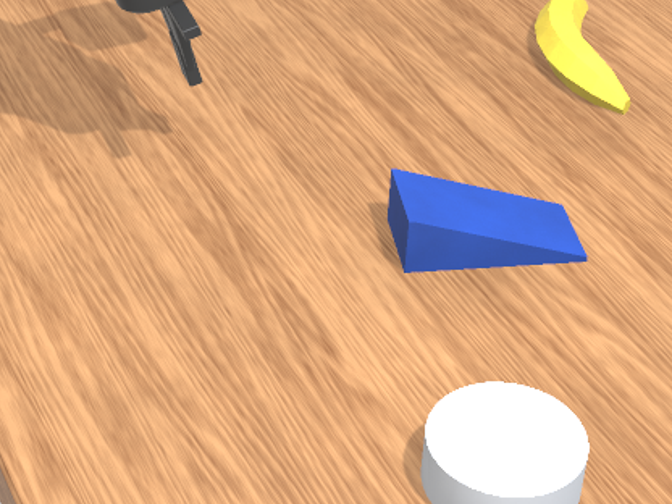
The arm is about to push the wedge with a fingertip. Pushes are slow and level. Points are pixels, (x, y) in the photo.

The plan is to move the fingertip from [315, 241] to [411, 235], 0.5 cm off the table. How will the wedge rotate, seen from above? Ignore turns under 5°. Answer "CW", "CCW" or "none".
none
